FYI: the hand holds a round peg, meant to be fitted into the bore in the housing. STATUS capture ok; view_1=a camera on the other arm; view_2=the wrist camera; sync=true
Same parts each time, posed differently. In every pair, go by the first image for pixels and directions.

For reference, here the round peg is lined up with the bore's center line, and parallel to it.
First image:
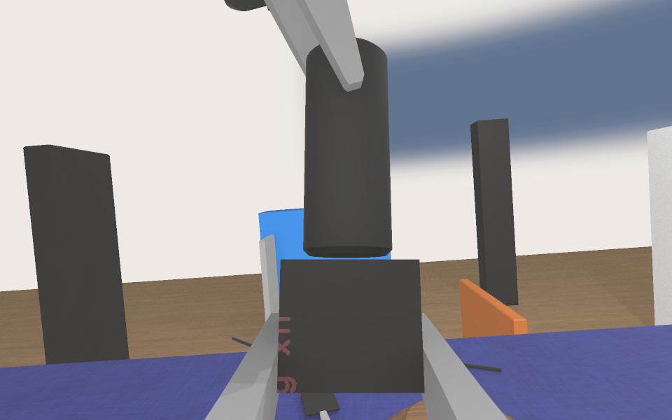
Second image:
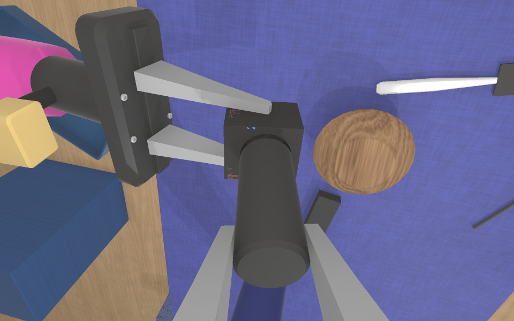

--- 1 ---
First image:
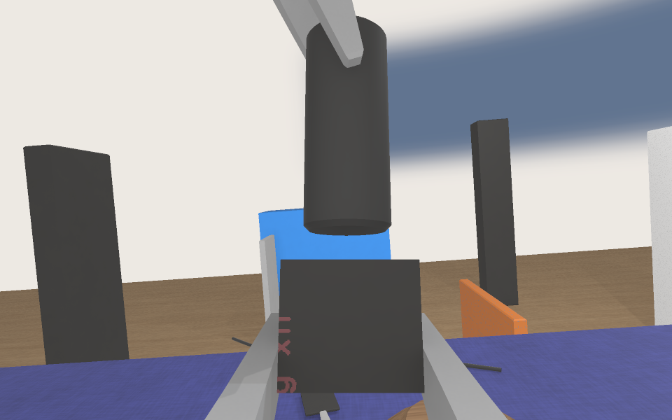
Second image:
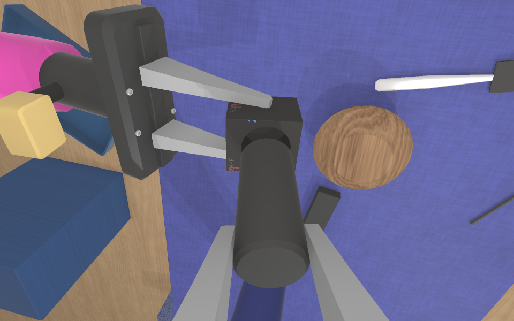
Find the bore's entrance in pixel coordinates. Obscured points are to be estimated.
(347, 263)
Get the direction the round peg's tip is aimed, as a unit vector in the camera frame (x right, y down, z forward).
[0.00, 0.98, -0.18]

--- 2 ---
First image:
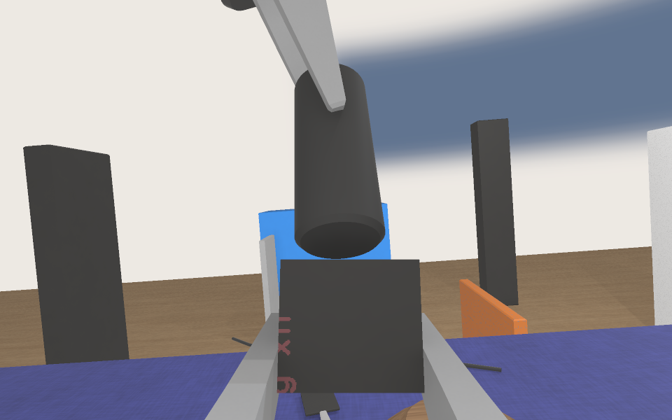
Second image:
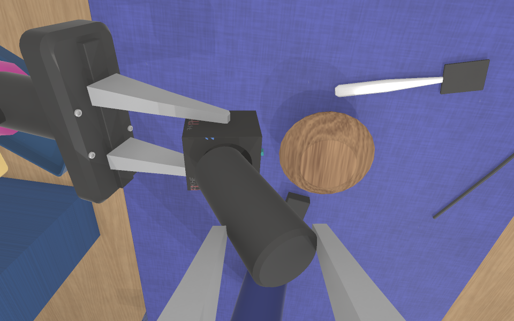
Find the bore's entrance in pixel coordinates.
(347, 263)
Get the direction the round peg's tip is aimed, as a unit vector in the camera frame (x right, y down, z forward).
[0.06, 0.85, -0.53]

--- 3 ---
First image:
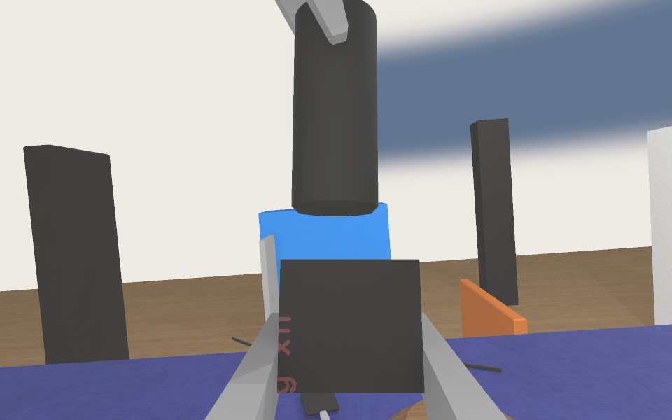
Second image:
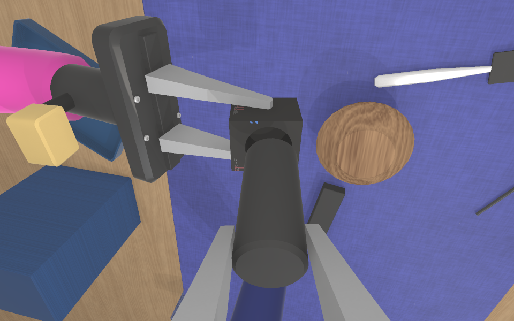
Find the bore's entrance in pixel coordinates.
(347, 263)
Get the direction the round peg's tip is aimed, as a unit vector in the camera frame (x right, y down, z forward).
[0.00, 0.99, -0.13]

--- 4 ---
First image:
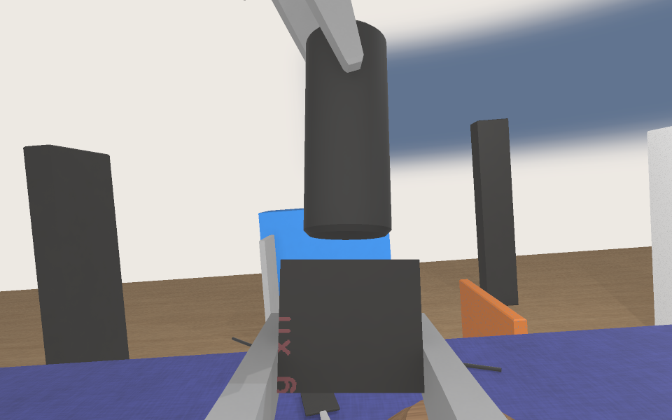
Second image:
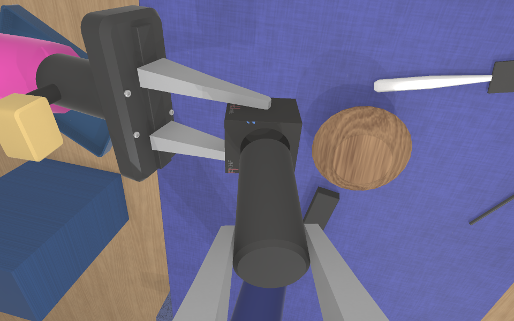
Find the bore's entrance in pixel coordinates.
(347, 263)
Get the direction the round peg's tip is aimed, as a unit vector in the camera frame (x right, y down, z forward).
[0.00, 0.98, -0.18]

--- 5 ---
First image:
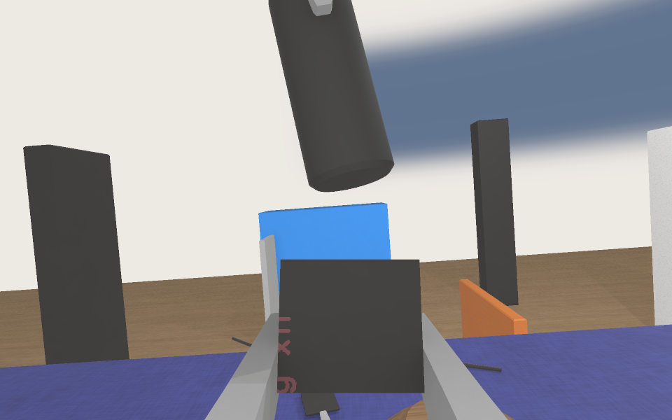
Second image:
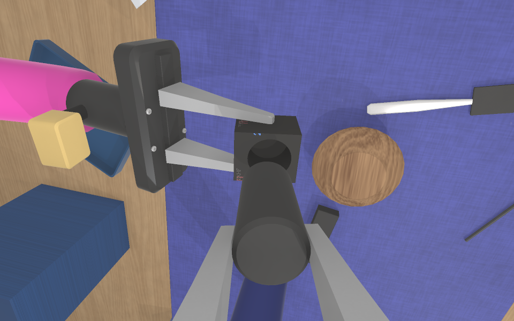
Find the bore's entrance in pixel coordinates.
(347, 263)
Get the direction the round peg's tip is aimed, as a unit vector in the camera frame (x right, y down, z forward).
[0.22, 0.96, -0.16]
